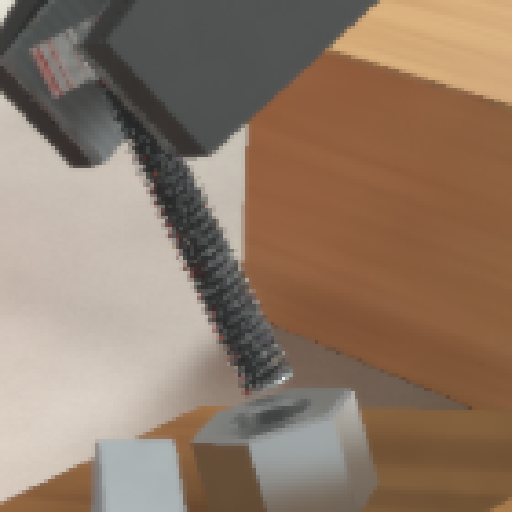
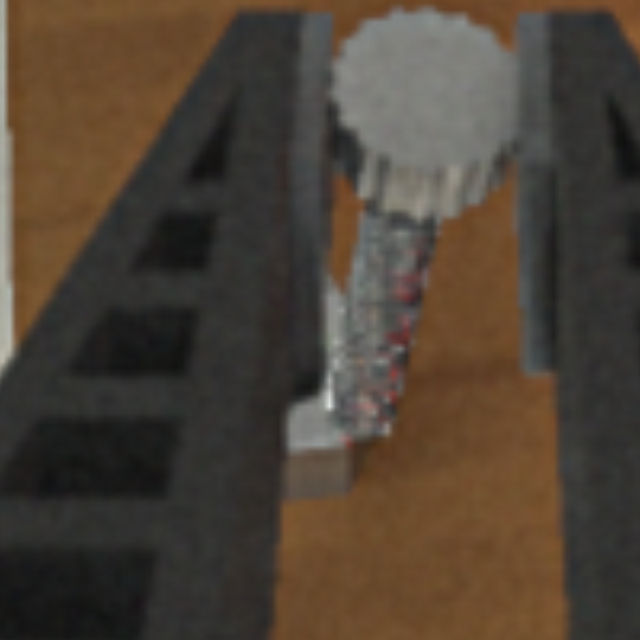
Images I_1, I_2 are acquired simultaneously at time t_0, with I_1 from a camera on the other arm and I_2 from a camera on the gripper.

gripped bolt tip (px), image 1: (269, 384)
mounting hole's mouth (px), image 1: (271, 412)
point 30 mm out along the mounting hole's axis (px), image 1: (176, 67)
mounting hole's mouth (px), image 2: (285, 359)
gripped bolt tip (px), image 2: (360, 410)
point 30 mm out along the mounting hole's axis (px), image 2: (263, 141)
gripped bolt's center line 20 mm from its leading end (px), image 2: (397, 237)
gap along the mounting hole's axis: 0.001 m
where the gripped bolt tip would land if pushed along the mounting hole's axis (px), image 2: (360, 415)
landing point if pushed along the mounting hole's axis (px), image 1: (271, 393)
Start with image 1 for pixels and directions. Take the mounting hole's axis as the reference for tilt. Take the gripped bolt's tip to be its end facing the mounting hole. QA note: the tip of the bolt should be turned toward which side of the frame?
Left
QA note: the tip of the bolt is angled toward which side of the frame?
Right
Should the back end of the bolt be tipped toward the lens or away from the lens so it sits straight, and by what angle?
Toward the lens, 3°
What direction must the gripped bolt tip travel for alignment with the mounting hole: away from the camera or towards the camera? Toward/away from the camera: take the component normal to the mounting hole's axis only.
towards
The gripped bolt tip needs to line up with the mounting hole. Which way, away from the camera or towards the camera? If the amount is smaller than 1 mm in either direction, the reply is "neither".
towards
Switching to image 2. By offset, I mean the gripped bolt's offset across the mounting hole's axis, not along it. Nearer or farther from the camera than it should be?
nearer
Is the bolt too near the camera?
Yes
